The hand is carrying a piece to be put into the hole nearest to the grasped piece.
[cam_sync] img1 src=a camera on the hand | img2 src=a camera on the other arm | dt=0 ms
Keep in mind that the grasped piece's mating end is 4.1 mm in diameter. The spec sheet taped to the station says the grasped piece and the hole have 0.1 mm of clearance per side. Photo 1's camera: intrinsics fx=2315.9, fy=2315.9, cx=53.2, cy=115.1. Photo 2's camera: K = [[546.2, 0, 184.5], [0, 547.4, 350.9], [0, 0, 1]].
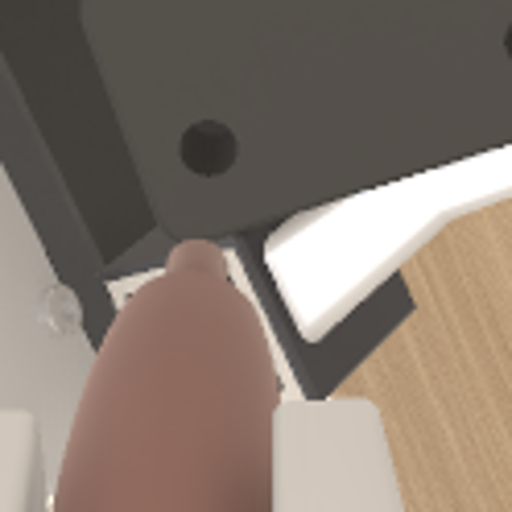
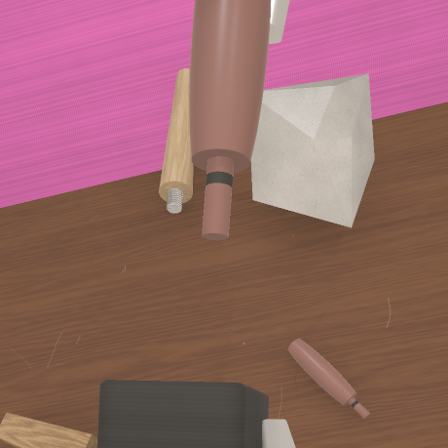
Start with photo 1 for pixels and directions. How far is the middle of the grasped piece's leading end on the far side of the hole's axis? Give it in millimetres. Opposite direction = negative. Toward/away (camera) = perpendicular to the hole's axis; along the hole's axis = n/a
1.7
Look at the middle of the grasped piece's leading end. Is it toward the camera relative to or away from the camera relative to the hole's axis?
away
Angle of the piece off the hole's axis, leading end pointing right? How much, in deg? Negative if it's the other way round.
0
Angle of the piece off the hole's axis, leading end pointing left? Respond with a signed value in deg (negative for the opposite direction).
0
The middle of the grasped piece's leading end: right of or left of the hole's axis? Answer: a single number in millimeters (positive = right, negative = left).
0.2
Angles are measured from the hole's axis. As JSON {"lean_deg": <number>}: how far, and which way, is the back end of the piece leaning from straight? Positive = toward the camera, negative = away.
{"lean_deg": -3}
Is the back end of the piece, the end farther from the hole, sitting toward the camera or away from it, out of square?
Away from it
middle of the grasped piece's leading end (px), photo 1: x=197, y=266
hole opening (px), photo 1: x=208, y=148
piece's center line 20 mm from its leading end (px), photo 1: x=182, y=398
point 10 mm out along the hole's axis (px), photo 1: x=203, y=187
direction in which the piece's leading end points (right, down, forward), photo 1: [0.10, -0.32, 0.94]
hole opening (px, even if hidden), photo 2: x=201, y=383
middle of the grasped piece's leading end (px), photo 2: x=215, y=236
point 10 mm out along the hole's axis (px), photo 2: x=202, y=317
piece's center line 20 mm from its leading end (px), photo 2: x=224, y=109
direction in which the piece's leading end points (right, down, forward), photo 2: [-0.08, 0.99, -0.06]
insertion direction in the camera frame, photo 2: [-0.03, 0.99, -0.10]
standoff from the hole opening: 22.3 mm
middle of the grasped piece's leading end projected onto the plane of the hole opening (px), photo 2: x=211, y=383
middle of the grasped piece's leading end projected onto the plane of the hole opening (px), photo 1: x=208, y=171
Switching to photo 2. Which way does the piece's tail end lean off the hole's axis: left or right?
right
